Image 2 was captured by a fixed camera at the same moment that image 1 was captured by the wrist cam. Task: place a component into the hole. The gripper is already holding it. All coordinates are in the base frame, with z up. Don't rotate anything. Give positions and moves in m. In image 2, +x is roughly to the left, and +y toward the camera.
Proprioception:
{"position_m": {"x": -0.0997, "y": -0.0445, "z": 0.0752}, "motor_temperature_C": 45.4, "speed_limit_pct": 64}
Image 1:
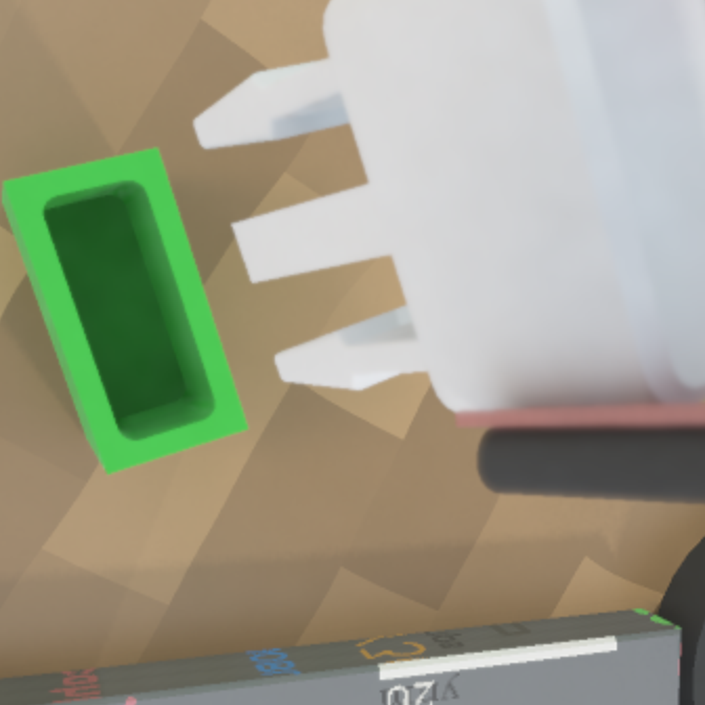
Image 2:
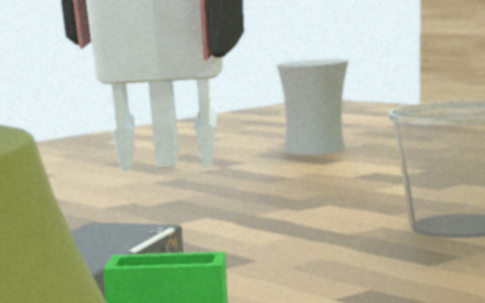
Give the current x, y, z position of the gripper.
{"x": -0.0997, "y": -0.0445, "z": 0.0752}

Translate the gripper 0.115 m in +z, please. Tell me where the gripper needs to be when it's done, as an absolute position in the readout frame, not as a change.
{"x": -0.0997, "y": -0.0445, "z": 0.1902}

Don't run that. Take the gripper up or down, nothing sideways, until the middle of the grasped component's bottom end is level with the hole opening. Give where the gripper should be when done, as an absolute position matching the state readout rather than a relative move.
{"x": -0.0997, "y": -0.0445, "z": 0.0514}
